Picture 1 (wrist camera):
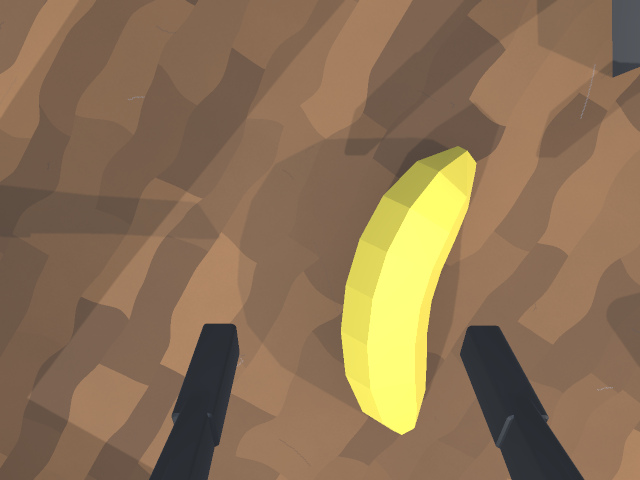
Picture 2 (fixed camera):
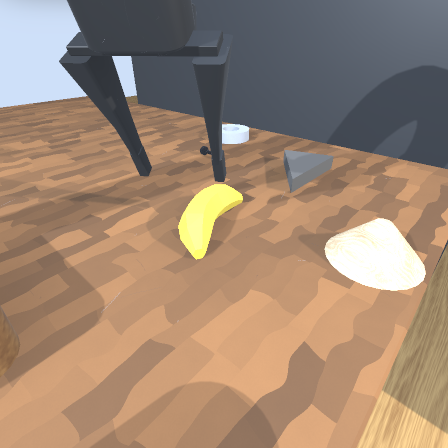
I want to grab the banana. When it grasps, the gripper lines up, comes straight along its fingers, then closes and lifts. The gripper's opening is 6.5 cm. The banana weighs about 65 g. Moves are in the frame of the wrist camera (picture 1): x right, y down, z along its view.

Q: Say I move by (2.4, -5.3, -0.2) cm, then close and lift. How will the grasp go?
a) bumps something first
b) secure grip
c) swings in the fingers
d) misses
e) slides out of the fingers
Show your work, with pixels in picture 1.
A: Open fingertips: (321, 154) and (550, 157)
Their height above the table: 5.1 cm
Way in: clear.
Between the pads: nothing. They close 4.5 cm to the side of it.
Answer: d
